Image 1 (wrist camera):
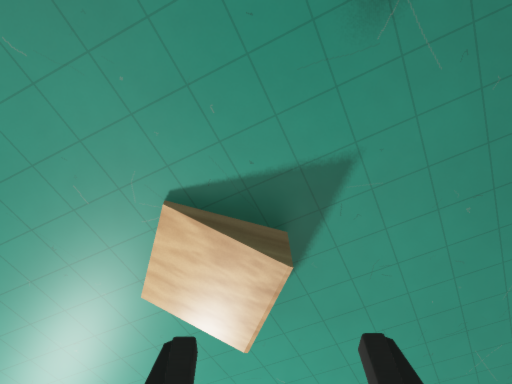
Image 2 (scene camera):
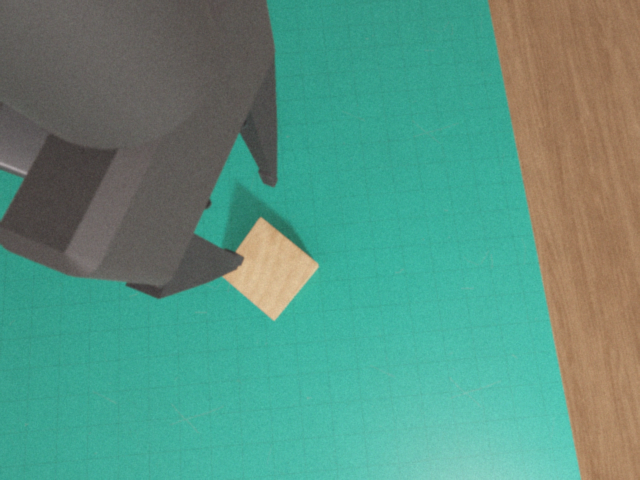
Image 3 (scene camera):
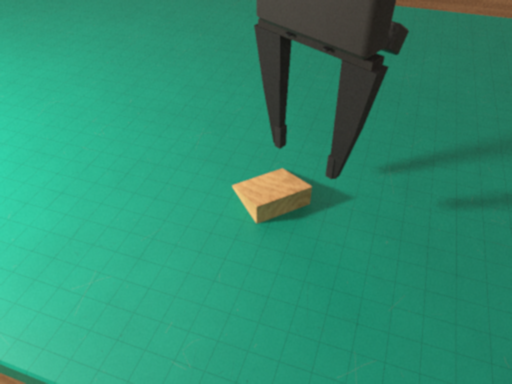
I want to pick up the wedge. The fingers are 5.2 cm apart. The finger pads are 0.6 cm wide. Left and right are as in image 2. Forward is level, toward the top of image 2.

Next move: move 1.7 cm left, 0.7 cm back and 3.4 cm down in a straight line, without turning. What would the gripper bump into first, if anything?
Nothing
